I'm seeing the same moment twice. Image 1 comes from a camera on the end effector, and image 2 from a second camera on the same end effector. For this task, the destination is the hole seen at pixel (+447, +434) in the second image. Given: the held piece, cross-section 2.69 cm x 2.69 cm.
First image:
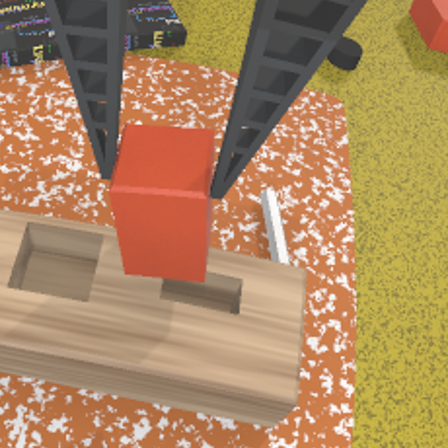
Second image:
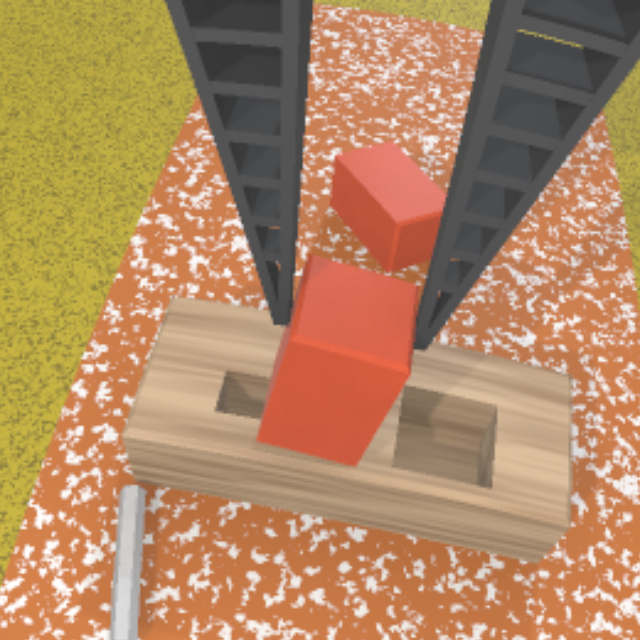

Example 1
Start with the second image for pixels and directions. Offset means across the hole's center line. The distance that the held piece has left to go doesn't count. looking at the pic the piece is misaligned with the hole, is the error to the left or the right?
to the left
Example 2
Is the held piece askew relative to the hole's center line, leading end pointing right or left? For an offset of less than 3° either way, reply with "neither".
left
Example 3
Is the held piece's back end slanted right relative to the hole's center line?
yes
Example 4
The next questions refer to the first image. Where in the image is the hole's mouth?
[56, 260]
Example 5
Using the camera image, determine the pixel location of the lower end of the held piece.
[169, 247]
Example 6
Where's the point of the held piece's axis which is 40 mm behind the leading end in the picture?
[164, 169]
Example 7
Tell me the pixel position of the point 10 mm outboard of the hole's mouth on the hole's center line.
[55, 244]
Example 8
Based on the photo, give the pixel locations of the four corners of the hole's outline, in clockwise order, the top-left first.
[27, 221], [104, 234], [87, 302], [6, 287]
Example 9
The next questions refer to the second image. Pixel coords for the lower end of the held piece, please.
[313, 414]
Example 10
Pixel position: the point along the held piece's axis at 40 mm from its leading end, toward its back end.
[352, 323]
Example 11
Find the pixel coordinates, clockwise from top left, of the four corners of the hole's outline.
[403, 384], [497, 405], [491, 489], [391, 467]
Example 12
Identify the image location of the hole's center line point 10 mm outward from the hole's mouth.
[455, 416]
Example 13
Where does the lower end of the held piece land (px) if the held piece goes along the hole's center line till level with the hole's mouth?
[311, 431]
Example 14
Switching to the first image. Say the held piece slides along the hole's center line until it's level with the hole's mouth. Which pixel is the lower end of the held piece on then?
[166, 260]
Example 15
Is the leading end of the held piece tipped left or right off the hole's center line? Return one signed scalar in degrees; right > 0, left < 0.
9.0
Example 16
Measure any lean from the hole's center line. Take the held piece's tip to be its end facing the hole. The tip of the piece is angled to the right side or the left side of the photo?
It is angled to the right side.
